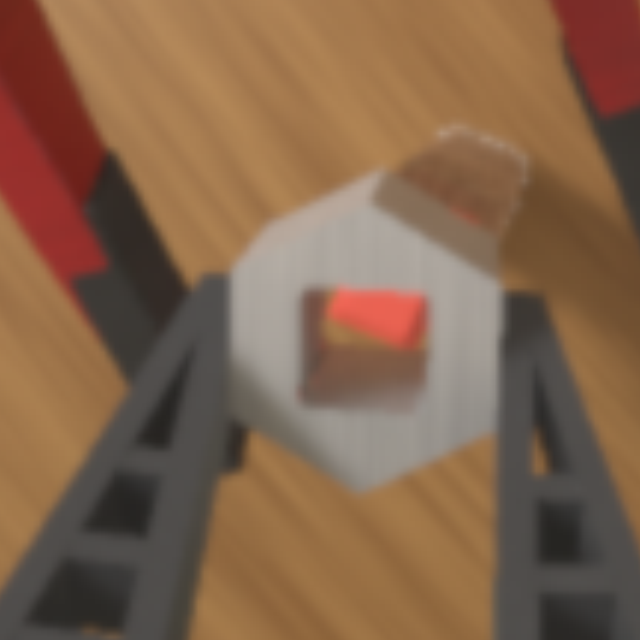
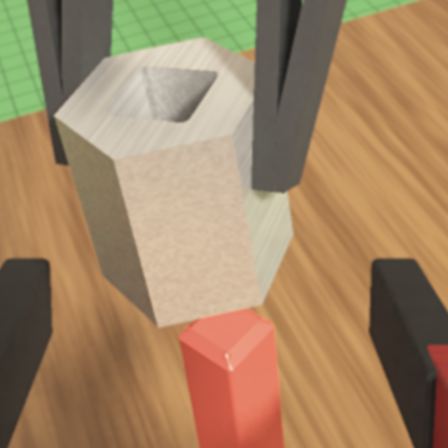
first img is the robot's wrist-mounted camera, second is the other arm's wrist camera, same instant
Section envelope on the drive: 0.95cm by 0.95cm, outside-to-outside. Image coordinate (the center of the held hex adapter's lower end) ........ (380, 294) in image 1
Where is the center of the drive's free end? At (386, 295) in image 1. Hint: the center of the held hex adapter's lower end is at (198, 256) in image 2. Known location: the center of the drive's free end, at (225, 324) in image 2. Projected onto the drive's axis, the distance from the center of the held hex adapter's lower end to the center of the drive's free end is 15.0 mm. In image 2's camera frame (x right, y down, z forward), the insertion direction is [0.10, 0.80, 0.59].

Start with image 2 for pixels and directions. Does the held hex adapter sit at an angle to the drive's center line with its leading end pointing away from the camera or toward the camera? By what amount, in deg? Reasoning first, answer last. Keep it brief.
If it were straight, the held hex adapter would be seen about 45° from end-on
It's seen about 48° from end-on
Its rear end leans 48 - 45 = 3° away from the camera, so its leading end points toward the camera
Final answer: toward, 3 deg
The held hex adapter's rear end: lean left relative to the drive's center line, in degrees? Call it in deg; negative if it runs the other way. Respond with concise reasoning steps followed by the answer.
Leading end at (198, 256)
20 mm back along its center line: (169, 122)
If it were straight, that would be at (178, 127)
The difference has a component of 9.0 px left
At about 9.16 px/mm, that's 9.0 / 9.16 = 1.0 mm
Its rear end leans asin(1.0 / 20) = 3° that way, so its leading end points right
Final answer: 3
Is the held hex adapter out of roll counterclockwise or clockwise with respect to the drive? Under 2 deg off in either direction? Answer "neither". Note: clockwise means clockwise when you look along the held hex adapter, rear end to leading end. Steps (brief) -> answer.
Across its leading end, its midline runs from (124, 244) to (278, 270)
Matched to the drive, that would run from (140, 227) to (264, 290)
So it's rolled about 20° counterclockwise
Final answer: counterclockwise
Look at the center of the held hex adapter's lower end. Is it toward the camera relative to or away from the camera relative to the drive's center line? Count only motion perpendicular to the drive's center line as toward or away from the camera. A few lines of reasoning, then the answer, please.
Leading end at (198, 256), drive at (225, 324)
Gap along the axis ≈ 15.0 mm
Pushed straight on, it lands at (210, 337)
Its miss has a component of 11.0 px toward the camera
Scale that way ≈ 5.97 px/mm
Offset = 11.0 / 5.97 = 1.8 mm
Final answer: toward
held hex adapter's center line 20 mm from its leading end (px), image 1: (366, 340)
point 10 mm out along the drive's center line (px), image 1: (374, 312)
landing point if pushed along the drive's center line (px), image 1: (398, 271)
